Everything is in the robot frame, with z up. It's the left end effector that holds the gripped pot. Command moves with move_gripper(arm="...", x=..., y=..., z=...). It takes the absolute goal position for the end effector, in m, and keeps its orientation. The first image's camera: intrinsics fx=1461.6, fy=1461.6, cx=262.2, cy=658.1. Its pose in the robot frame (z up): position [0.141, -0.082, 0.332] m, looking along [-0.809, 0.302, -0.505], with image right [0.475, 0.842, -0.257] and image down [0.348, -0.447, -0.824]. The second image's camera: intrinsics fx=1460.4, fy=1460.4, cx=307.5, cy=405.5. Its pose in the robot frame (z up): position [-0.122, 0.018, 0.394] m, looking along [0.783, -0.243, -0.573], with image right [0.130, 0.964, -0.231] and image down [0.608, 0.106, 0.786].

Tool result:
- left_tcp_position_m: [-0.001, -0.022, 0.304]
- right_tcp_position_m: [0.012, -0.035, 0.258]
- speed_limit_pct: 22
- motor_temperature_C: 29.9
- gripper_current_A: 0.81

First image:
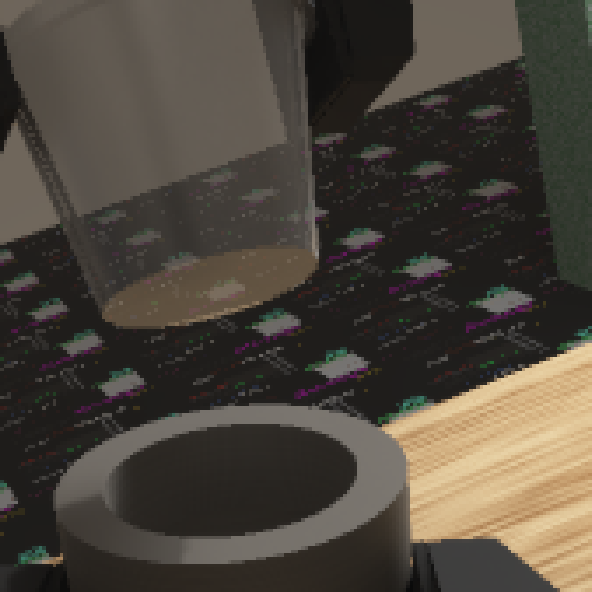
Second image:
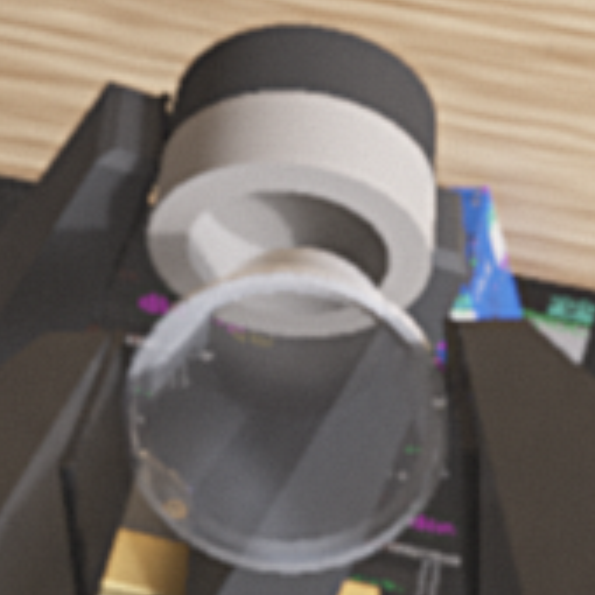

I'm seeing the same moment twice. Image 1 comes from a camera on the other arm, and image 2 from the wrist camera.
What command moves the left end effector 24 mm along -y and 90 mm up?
move_gripper(arm="left", x=-0.001, y=-0.046, z=0.394)
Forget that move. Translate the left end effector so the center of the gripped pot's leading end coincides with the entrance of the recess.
move_gripper(arm="left", x=0.004, y=-0.028, z=0.287)
